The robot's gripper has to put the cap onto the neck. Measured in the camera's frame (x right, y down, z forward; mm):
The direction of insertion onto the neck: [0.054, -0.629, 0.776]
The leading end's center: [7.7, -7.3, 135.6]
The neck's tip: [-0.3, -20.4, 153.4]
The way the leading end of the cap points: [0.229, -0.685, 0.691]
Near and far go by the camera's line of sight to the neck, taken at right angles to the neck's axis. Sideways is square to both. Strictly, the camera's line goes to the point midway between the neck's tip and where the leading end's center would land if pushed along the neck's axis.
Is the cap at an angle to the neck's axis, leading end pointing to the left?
no
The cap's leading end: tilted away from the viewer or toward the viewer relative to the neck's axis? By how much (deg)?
toward, 6 degrees
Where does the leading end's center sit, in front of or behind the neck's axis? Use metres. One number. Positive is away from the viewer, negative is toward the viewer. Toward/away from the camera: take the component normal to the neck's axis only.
-0.001
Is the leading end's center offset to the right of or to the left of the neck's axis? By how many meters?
right, 0.009 m
